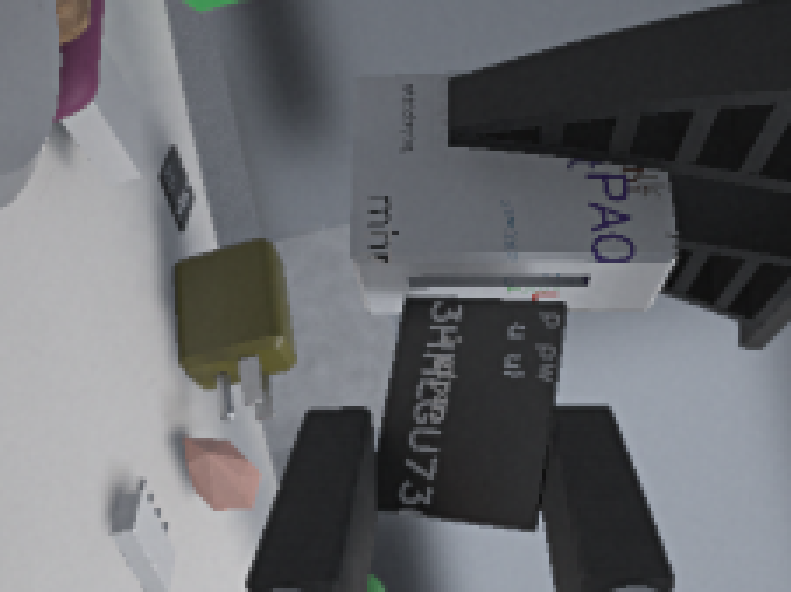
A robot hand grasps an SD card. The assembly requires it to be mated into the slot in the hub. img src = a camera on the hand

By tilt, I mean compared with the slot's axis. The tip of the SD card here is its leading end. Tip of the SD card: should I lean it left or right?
Left.
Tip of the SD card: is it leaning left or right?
Right.
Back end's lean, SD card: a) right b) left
b
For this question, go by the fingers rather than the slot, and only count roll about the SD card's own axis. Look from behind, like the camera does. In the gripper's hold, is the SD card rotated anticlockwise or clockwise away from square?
It's rotated anticlockwise by 17 degrees.
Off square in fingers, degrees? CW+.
-17°
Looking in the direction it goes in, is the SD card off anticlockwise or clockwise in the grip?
anticlockwise
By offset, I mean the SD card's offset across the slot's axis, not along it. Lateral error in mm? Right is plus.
-2.3 mm
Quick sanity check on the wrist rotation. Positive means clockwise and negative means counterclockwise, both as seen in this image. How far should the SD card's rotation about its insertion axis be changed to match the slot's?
16°
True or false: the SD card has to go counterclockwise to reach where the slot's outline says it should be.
False.
